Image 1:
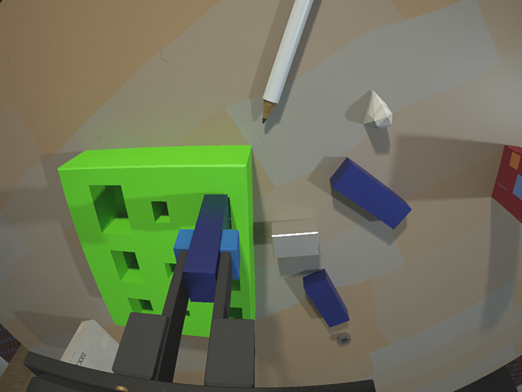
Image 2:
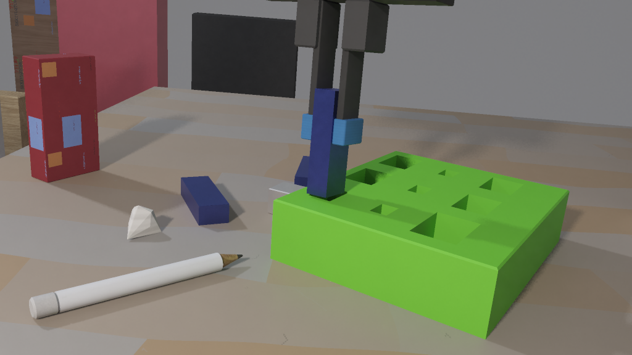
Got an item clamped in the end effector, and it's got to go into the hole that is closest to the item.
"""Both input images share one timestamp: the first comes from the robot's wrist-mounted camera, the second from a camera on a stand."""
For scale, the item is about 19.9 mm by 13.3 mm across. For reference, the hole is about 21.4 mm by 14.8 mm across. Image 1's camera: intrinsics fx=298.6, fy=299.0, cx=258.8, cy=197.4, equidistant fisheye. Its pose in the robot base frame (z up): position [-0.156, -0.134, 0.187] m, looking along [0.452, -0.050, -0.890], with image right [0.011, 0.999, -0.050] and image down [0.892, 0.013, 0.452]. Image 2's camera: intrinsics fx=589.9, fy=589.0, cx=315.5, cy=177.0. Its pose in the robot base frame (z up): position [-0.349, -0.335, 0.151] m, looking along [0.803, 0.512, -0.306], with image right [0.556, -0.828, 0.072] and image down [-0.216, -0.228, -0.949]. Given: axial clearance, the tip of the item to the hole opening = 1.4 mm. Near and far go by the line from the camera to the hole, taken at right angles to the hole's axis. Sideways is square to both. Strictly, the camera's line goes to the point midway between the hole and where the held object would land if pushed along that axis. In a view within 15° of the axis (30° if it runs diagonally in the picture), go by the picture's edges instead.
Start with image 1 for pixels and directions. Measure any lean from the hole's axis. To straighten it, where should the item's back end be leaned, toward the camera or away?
It should be leaned toward the camera.
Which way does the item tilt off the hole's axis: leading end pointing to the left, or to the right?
Left
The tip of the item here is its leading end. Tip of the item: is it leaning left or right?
Left.
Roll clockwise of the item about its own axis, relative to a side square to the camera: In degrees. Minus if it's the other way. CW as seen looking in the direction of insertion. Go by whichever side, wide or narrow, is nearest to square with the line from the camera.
-14
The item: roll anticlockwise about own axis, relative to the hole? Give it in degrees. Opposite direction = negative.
-1
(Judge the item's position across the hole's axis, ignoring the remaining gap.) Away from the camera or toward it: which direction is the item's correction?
Away from the camera.
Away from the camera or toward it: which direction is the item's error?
Toward the camera.
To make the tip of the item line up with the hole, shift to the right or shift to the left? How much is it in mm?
Right, 1.4 mm
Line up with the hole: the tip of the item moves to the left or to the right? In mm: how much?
Right, 1.4 mm
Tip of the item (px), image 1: (217,209)
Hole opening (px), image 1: (218,213)
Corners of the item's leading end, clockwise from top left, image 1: (204,194), (227,194), (229,222), (207,222)
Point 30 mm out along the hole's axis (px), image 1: (208,243)
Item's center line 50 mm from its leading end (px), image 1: (204,271)
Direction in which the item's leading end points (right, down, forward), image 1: [0.00, -0.53, 0.85]
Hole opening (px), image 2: (328,193)
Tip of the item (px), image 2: (325,193)
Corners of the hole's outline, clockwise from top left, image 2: (308,195), (328,186), (349,192), (329,201)
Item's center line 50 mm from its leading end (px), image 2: (333,106)
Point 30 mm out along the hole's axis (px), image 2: (333,144)
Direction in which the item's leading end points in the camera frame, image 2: [-0.08, 0.98, 0.21]
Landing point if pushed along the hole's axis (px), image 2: (325,195)
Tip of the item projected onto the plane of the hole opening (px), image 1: (217,207)
